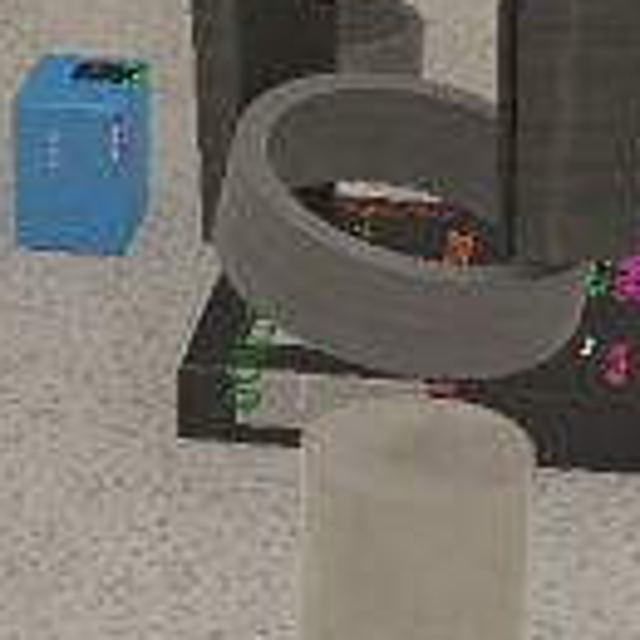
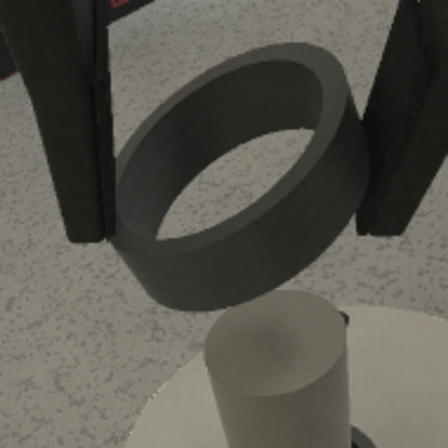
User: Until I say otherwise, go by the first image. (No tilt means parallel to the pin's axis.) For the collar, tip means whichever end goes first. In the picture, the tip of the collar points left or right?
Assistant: left
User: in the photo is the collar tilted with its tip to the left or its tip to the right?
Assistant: left
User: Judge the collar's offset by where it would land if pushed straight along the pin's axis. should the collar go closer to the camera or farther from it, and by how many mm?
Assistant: farther from the camera, 4.9 mm
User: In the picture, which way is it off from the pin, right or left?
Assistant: left
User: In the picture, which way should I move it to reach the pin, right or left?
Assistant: right
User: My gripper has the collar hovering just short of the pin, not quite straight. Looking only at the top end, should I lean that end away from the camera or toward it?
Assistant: Away from the camera.
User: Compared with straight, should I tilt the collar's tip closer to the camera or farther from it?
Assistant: Closer to the camera.
